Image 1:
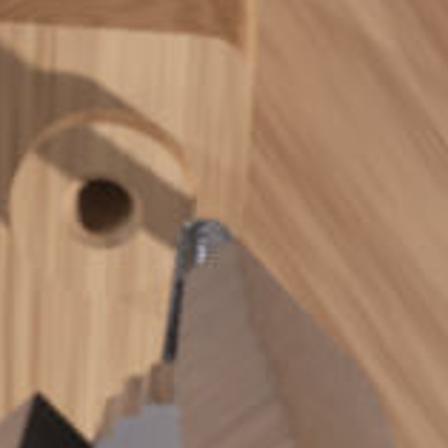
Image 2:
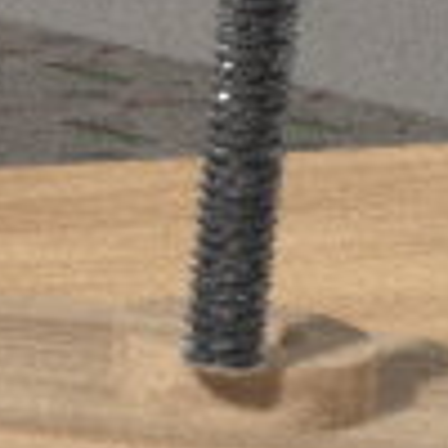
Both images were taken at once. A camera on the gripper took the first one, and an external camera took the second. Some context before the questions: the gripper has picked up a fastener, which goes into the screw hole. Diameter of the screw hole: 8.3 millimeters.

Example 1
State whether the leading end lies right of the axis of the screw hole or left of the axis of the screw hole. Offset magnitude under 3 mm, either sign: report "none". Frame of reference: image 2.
none
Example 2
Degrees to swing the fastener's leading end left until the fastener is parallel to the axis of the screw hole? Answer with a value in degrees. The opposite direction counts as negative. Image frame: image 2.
0
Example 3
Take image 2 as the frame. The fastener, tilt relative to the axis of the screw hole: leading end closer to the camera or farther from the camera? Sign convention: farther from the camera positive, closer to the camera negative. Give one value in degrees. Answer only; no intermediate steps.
0
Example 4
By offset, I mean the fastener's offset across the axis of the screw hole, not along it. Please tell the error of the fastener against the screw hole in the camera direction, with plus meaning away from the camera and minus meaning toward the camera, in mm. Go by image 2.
-14.6 mm
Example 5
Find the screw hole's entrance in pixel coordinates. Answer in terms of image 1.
(101, 211)
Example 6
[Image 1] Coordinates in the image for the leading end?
(205, 242)
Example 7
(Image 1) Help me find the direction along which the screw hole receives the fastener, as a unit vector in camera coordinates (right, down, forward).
[0.03, -0.25, 0.97]
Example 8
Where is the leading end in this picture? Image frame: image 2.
(221, 364)
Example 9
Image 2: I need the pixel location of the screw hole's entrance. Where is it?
(247, 331)
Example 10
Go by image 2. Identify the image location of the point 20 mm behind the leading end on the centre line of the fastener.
(243, 158)
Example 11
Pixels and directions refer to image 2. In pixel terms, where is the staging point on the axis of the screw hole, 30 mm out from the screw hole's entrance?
(278, 27)
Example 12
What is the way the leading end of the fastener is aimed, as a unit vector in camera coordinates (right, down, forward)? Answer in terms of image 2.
[-0.07, 0.99, 0.13]
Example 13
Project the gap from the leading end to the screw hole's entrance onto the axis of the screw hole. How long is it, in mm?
0.2 mm
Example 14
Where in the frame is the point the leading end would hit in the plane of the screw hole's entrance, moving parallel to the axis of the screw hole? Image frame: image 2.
(221, 366)
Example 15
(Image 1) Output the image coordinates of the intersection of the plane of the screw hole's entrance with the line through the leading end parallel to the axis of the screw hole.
(205, 242)
